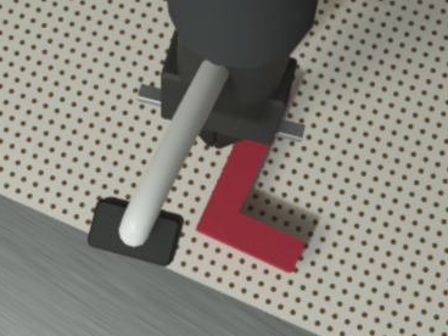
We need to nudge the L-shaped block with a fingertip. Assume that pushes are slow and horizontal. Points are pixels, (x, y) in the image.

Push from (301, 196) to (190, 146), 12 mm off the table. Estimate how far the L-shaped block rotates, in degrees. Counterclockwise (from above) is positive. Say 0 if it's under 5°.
34
